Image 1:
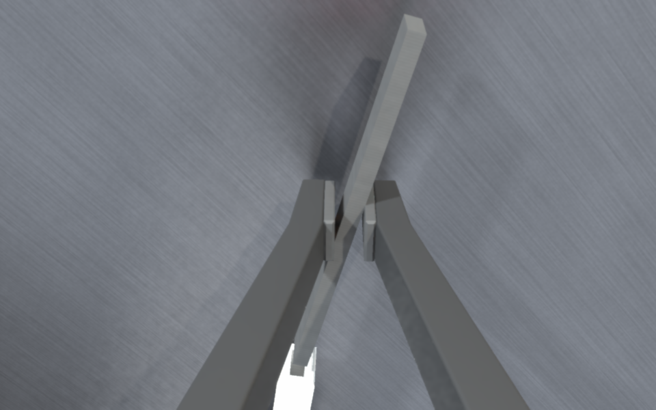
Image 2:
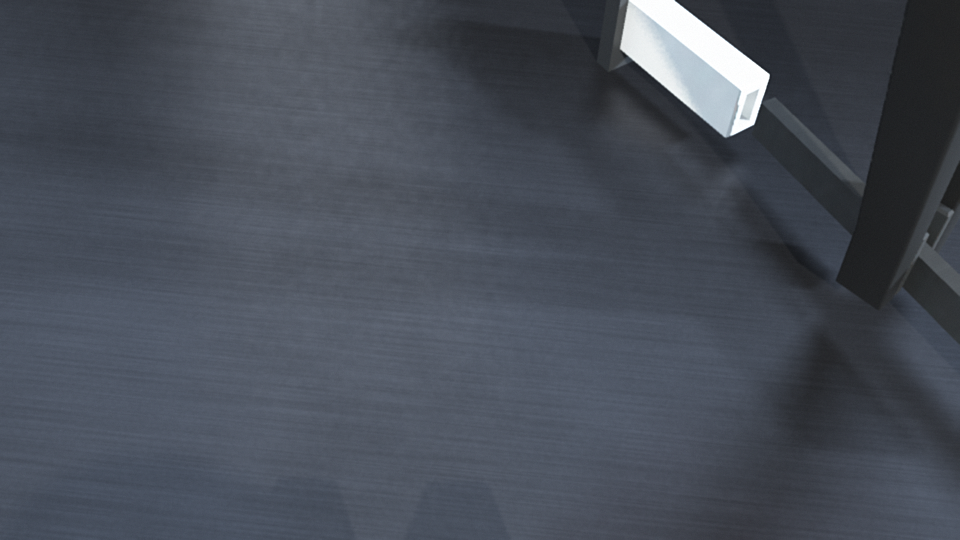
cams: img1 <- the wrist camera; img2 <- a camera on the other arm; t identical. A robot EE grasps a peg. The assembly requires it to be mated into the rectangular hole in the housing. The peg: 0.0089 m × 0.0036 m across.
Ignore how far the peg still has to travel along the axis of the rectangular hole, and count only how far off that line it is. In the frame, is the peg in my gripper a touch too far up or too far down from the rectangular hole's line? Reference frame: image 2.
up
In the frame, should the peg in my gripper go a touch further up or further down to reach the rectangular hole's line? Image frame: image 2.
down
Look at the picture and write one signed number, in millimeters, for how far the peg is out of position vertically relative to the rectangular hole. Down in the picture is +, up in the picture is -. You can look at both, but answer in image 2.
-0.6 mm
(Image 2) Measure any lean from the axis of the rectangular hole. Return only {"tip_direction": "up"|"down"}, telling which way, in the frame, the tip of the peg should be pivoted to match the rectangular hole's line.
{"tip_direction": "down"}
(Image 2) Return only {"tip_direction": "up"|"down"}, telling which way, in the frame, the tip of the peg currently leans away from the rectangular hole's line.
{"tip_direction": "up"}
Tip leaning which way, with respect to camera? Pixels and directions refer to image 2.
Away from the camera.
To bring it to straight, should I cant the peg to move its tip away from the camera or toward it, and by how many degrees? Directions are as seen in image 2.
Tip toward the camera, 5.4°
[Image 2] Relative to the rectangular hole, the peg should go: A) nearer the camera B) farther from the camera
B
